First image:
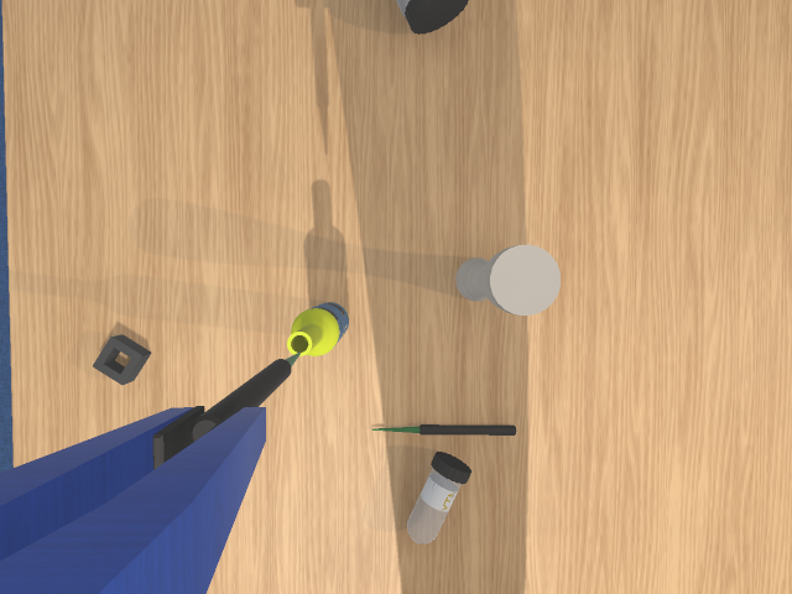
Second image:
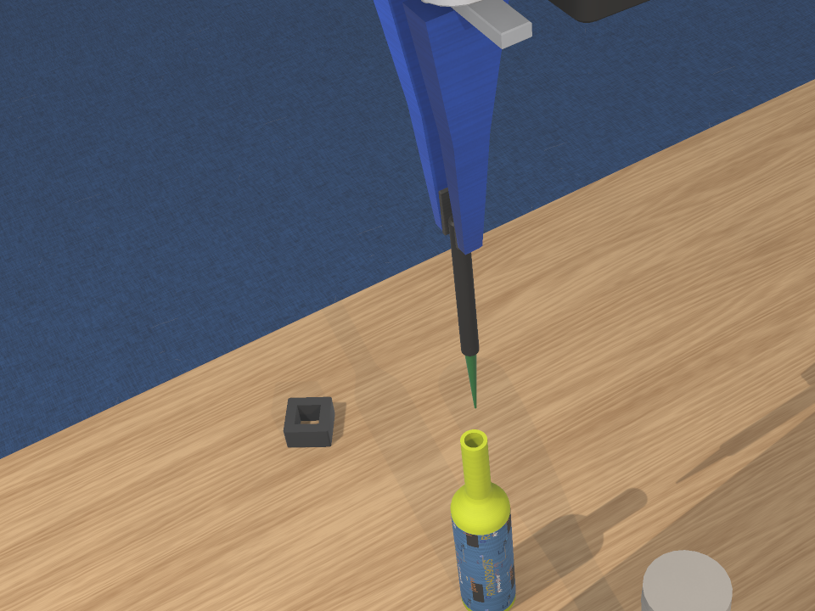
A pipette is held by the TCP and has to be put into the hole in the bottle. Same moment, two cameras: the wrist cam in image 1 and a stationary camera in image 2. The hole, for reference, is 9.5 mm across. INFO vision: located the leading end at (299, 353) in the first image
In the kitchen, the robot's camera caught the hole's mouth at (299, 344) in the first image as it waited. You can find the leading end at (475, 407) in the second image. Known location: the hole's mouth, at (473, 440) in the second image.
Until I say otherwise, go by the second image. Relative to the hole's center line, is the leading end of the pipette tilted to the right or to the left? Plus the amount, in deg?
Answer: 0°
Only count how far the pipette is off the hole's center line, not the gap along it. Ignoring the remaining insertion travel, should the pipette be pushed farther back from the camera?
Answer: Yes.
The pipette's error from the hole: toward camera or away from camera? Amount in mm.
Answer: Toward camera, 5.0 mm.
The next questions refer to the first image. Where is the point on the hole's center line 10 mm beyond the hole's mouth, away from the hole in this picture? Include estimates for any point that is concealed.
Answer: (296, 346)
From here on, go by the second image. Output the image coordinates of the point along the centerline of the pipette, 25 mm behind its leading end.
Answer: (472, 372)
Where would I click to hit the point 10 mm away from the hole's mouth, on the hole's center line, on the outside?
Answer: (472, 427)
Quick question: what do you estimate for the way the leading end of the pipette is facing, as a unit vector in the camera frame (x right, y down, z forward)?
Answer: [0.10, 0.69, 0.71]
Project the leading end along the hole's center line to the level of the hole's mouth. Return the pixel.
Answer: (479, 447)
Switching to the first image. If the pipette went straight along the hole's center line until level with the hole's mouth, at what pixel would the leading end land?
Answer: (309, 344)
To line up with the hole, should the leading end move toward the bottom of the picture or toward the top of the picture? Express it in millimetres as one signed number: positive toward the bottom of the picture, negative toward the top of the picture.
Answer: -0.3
